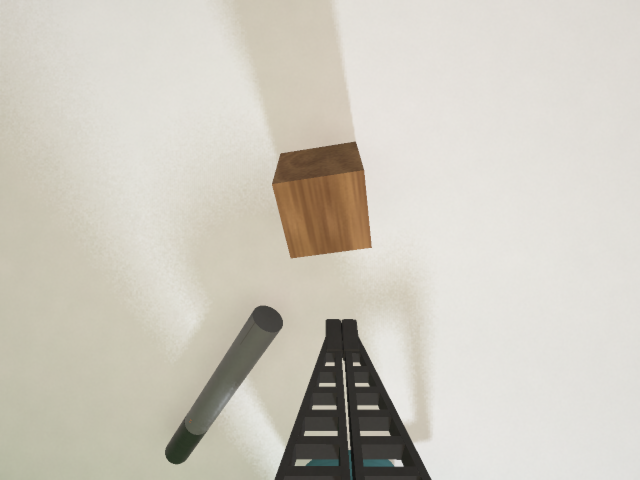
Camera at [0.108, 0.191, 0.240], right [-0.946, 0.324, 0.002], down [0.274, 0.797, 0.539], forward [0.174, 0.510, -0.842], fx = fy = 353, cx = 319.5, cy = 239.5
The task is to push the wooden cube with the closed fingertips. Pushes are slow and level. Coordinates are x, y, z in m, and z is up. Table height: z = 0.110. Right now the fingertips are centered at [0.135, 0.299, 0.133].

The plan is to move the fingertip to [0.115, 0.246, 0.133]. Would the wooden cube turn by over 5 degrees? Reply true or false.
true

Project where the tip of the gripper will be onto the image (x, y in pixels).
[352, 202]

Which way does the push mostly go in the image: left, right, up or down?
up

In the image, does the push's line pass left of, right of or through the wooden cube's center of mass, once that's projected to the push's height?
Right of it

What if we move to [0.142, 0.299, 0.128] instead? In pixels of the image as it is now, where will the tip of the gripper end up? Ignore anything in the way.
[325, 319]

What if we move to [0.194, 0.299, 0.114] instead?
[227, 323]

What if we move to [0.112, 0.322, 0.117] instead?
[399, 318]
